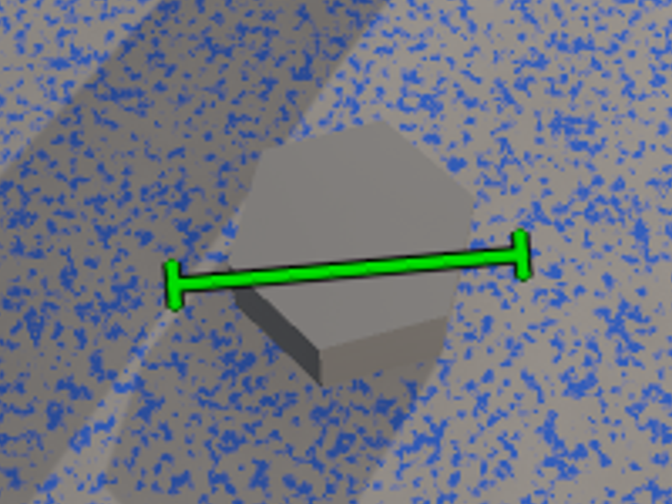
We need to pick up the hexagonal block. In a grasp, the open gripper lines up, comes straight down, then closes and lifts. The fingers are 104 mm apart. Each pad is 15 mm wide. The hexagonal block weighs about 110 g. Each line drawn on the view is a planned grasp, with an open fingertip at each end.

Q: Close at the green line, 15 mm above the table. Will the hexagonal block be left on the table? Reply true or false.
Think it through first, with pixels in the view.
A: Open fingertips: (173, 285) and (521, 254)
Way in: clear.
The fingers overlap it by 19 mm from their tips.
Width at the pads: 71 mm
Once gripped, the pads press on it about 10° from head-on.
Weight: about 110 g
Center of mass: (352, 253), 5 mm horizontally from the middle of where it's gripped
The pads can hold that.
Answer: false
